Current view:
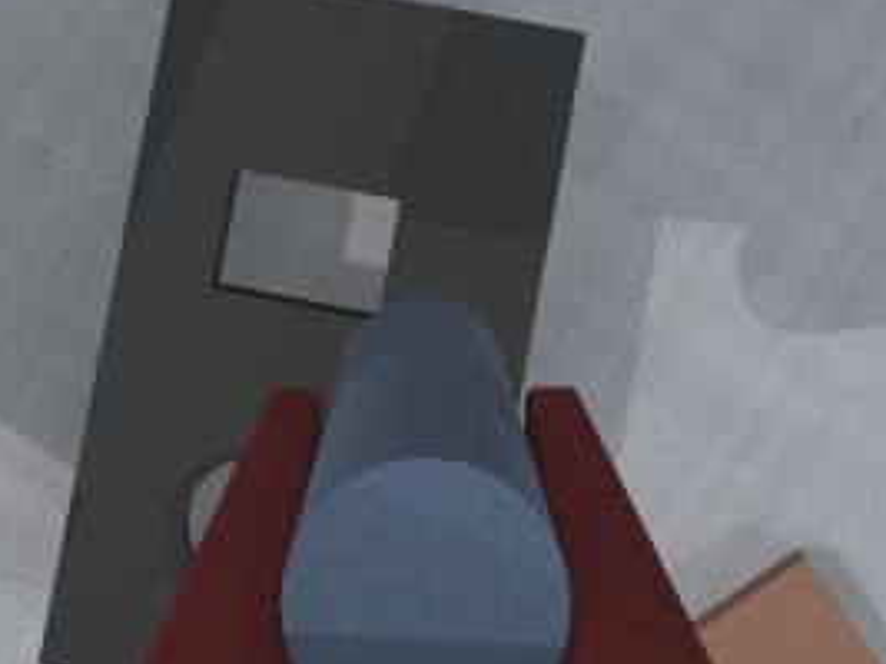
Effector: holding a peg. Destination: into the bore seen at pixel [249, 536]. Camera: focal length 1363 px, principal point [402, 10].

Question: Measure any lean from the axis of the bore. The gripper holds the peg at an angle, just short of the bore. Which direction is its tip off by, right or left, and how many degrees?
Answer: Left, 3 degrees
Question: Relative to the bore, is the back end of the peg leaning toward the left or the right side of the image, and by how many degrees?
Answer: Toward the right side, 3 degrees
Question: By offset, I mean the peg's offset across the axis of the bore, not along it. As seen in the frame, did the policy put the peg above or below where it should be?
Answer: Above
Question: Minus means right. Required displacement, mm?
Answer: 22.5 mm
